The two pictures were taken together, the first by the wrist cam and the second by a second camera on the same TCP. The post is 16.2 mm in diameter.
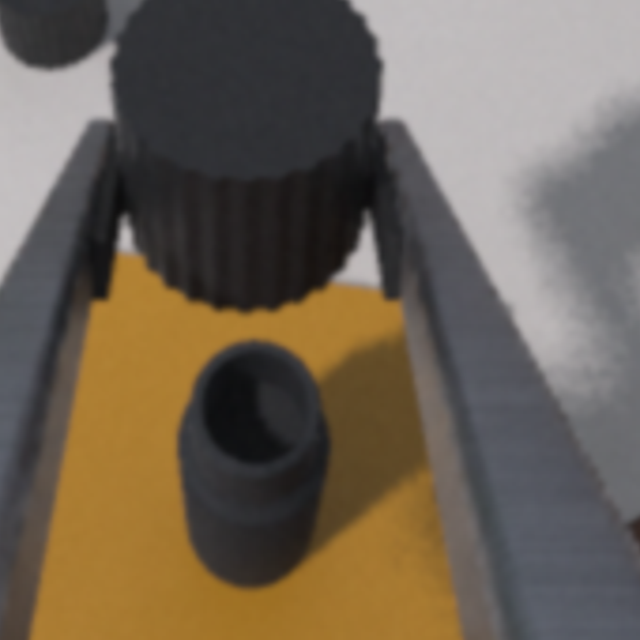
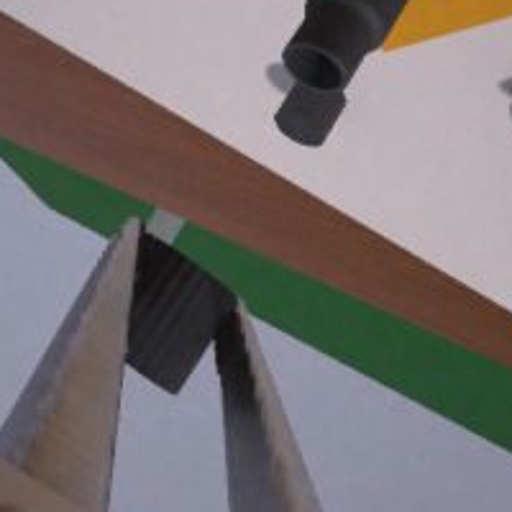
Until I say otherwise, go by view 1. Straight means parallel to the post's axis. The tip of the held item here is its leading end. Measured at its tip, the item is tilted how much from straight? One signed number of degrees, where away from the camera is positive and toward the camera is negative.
-8°
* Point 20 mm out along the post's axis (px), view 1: (258, 350)
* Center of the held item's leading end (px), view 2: (190, 265)
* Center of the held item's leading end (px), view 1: (246, 200)
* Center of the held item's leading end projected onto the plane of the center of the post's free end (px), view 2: (310, 77)
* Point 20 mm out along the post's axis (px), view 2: (270, 137)
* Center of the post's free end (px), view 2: (313, 69)
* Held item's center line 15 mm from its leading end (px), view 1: (246, 101)
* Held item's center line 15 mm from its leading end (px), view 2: (144, 332)
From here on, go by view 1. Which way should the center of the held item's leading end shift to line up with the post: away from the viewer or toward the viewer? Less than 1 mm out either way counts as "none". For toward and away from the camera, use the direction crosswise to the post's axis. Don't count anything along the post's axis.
Toward
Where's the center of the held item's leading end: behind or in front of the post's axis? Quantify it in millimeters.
3 mm behind
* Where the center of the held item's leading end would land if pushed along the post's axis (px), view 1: (242, 378)
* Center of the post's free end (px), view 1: (255, 406)
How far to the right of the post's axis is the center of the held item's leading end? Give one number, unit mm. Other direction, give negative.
-2
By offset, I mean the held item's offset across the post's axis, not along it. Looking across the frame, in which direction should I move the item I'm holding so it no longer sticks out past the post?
To the right.
